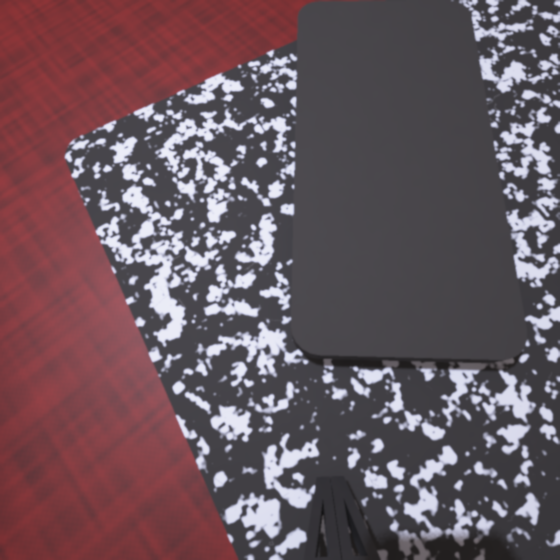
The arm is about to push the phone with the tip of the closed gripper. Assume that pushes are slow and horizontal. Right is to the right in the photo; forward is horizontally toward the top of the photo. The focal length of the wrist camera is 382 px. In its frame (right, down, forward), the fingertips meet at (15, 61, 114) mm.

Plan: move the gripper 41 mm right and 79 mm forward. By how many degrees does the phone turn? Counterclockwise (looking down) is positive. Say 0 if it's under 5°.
11

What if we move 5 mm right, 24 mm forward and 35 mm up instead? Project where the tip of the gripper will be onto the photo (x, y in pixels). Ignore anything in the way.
(362, 394)
